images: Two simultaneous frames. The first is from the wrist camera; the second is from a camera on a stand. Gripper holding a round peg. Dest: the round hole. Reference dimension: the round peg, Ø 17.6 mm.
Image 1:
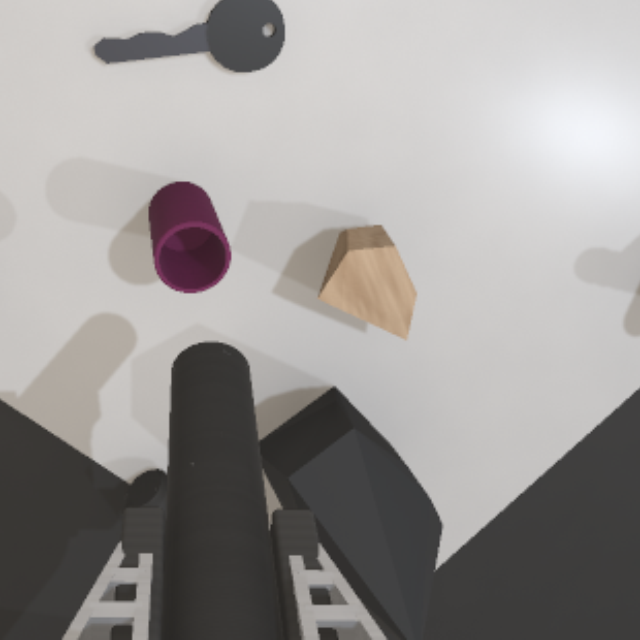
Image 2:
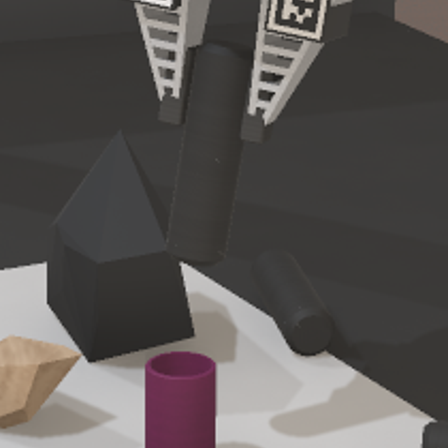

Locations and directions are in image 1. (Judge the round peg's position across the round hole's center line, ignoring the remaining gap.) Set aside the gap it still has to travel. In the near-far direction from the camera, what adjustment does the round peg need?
Move it nearer the camera.
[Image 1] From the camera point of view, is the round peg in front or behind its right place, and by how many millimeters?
Behind, 13 mm
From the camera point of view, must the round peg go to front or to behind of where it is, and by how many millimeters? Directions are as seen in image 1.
To front, 13 mm
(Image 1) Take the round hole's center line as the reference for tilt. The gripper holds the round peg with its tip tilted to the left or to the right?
The tip is tilted to the right.
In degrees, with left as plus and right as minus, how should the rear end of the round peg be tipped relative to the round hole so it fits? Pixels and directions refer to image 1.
-8°
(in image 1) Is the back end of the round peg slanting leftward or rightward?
It slants leftward.
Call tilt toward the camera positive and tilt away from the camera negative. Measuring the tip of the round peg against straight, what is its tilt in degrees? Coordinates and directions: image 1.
+6°
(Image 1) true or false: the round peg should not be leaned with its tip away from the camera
false
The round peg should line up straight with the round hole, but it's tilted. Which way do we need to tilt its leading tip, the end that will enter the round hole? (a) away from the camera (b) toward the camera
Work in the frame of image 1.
a
